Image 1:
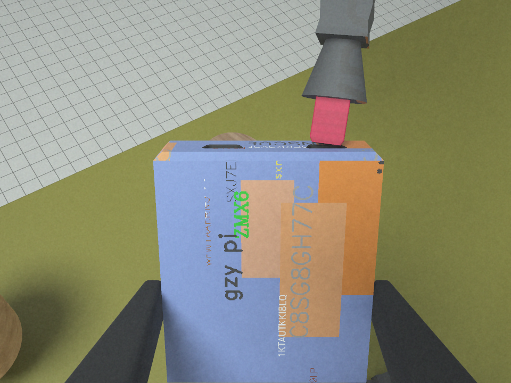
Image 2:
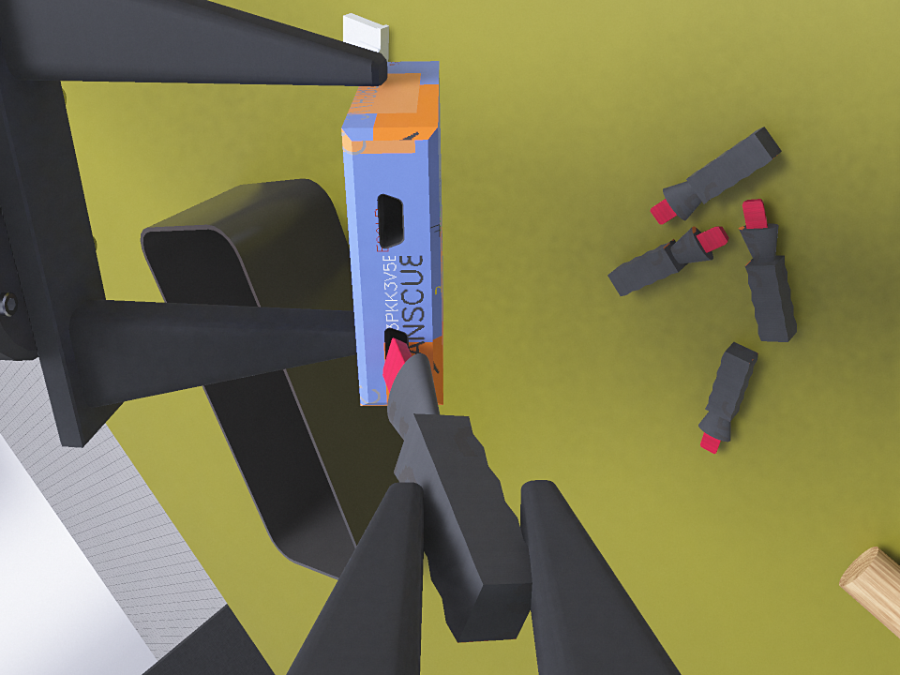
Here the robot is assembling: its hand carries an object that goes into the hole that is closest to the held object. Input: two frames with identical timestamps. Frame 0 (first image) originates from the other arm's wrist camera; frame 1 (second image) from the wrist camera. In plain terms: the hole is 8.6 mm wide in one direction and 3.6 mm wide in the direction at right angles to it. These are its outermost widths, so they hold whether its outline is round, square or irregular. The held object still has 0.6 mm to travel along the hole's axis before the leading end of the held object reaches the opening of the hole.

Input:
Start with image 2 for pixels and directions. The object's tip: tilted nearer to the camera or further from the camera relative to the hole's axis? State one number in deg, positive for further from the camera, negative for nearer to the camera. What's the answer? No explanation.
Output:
-7
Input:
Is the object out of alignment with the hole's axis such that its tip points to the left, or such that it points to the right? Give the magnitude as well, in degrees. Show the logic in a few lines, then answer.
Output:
Tip at (393, 354)
50 mm back along its center line: (489, 587)
If it were straight, that would be at (372, 555)
The difference has a component of 122.3 px to the right
At about 8.29 px/mm, that's 122.3 / 8.29 = 14.8 mm
Its tail end leans asin(14.8 / 50) = 17° that way, so its tip points to the left
=> left, 17°
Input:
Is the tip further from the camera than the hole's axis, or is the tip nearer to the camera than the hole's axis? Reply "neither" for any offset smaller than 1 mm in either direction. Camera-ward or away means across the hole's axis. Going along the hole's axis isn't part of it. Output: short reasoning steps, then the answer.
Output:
Image 2: tip at (393, 354), hole at (397, 351)
Image 1: tip at (326, 144), hole at (325, 146)
Let g be the gap along the axis, d the offset away from image 2's camera, and s the offset to the right in image 2
s ≈ -0.5 mm
In image 2 it looks 0.4 mm out along the axis: 0.47 g + 0.88 d = 0.4
In image 1 it looks 0.5 mm out along the axis: 0.98 g + 0.22 s = 0.5
Solving: g = 0.6 mm, d = 0.1 mm
=> neither
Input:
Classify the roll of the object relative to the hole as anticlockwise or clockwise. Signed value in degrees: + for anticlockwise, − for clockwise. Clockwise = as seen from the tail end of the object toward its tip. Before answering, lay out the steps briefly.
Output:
Across its tip, its midline runs from (387, 353) to (399, 354)
Matched to the hole, that would run from (387, 355) to (400, 353)
So it's rolled about 17° clockwise
=> -17
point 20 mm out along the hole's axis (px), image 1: (329, 53)
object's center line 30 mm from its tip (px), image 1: (347, 9)
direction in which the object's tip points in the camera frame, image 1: [-0.15, 0.99, 0.02]
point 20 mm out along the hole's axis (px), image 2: (391, 415)
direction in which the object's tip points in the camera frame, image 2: [-0.29, -0.56, 0.78]
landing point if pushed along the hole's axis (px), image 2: (393, 352)
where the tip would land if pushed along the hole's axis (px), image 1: (326, 146)
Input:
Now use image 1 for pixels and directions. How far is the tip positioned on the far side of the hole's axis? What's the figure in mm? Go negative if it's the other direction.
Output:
-0.5
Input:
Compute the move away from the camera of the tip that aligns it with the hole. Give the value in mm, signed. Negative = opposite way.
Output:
0.5
